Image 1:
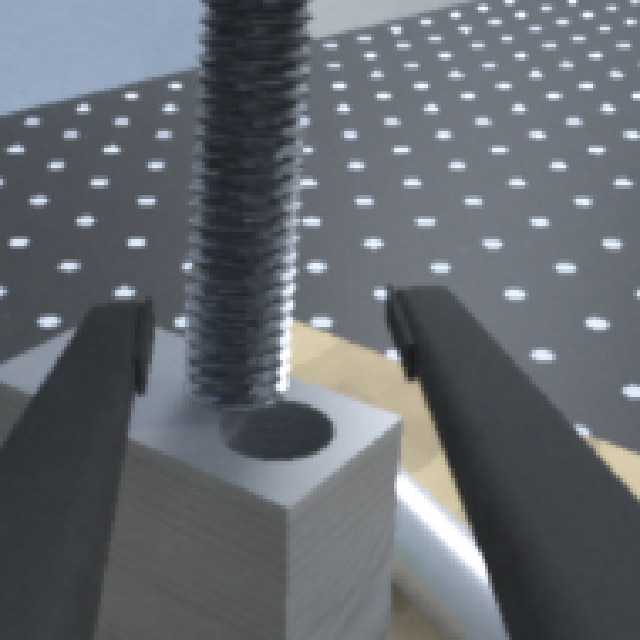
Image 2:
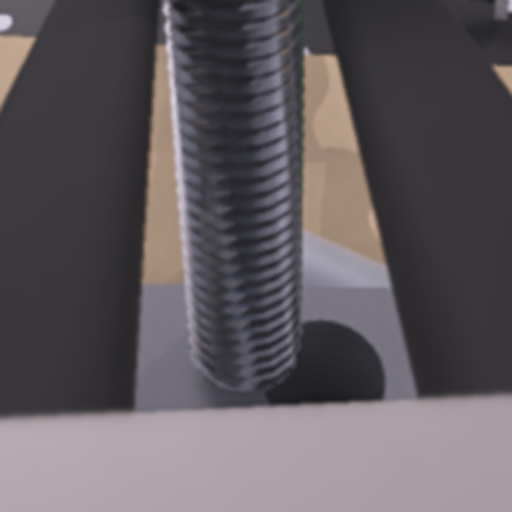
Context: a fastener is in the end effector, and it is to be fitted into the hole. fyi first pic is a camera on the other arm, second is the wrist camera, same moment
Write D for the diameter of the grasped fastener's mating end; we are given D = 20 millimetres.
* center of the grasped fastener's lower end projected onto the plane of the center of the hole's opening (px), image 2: [245, 349]
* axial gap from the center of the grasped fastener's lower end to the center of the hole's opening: 1.0 mm
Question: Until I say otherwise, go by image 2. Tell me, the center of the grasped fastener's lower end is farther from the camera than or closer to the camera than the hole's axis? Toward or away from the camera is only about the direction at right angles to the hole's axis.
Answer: farther
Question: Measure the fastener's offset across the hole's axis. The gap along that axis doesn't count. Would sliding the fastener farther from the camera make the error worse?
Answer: Yes
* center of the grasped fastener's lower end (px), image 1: [233, 391]
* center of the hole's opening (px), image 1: [276, 429]
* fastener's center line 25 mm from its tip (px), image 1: [241, 267]
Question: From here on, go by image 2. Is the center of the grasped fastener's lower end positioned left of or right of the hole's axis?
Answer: left
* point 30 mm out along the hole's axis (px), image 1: [278, 278]
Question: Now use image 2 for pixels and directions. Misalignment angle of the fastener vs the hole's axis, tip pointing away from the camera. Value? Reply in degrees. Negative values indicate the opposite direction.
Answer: -6
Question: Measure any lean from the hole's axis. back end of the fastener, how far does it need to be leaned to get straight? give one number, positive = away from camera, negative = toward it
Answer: -6°
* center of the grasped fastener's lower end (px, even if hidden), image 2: [245, 345]
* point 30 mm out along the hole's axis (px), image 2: [327, 273]
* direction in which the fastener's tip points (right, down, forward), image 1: [-0.05, 0.92, 0.39]
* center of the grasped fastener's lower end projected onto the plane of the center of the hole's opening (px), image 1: [233, 396]
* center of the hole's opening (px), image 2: [323, 376]
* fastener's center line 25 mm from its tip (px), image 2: [242, 248]
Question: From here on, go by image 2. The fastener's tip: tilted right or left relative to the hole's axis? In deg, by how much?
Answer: 0°
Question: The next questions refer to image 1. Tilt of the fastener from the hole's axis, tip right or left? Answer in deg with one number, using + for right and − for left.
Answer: -3
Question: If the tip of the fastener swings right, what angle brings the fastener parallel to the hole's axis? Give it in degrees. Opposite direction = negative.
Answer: 3
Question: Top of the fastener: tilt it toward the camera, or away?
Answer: Toward
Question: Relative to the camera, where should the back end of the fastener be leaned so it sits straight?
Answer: Toward the camera
